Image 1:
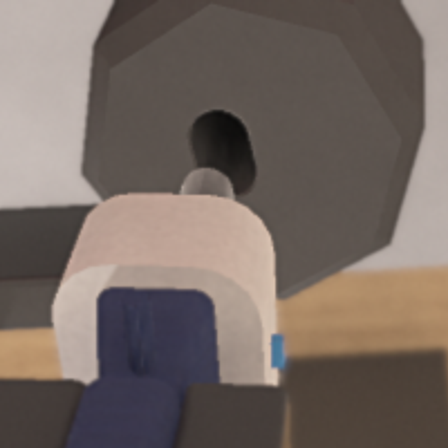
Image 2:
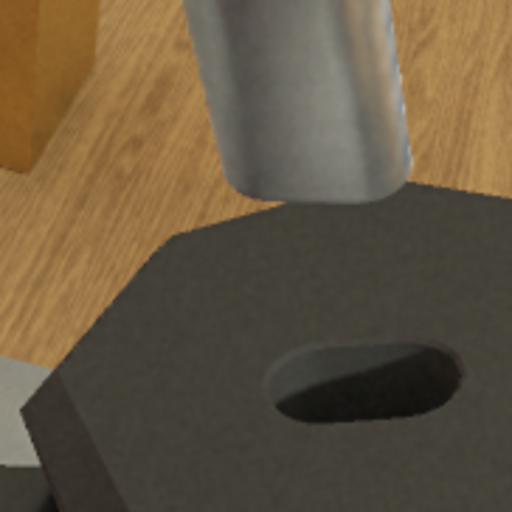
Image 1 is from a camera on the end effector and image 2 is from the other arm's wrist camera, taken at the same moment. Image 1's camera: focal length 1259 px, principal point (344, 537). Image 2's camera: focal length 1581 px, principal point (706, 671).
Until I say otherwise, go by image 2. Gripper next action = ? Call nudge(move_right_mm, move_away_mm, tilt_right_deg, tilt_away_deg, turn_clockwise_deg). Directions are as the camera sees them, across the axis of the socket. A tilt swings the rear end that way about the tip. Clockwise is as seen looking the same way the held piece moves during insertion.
nudge(0.4, 0.0, 0, 0, -10)
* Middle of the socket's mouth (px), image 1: (223, 155)
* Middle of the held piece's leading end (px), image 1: (209, 206)
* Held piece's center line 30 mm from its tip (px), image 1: (163, 398)
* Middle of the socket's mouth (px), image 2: (364, 378)
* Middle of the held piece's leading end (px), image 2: (319, 173)
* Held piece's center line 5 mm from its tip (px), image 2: (298, 64)
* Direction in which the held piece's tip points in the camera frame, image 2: [-0.02, 0.66, 0.75]
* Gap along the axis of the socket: 11.1 mm
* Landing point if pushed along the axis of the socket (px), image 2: (356, 378)
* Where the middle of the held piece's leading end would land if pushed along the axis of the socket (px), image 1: (222, 151)

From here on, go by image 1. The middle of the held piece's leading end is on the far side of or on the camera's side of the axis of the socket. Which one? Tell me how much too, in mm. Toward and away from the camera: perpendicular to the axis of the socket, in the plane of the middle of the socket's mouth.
Camera's side, 0.3 mm

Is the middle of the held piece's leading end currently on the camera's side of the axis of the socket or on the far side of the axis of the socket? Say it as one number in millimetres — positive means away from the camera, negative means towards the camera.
-0.3
